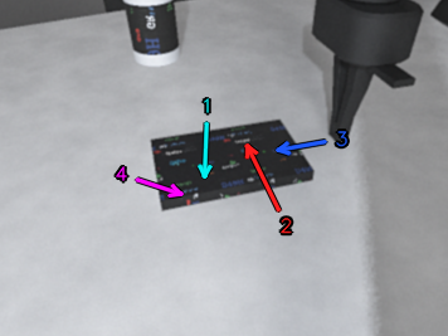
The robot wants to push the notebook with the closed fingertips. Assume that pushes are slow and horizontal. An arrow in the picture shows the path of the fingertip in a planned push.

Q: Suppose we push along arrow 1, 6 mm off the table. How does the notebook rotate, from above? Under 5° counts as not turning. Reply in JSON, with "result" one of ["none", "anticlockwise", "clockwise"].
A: {"result": "anticlockwise"}
